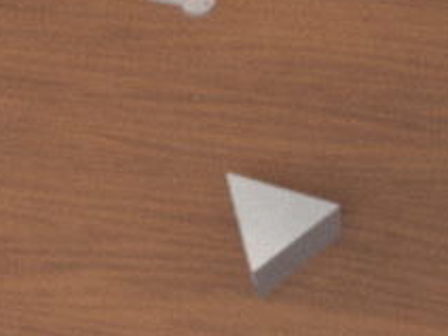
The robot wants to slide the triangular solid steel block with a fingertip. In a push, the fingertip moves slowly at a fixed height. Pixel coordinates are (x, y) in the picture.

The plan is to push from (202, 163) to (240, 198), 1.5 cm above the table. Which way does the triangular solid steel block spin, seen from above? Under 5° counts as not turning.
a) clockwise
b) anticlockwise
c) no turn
c
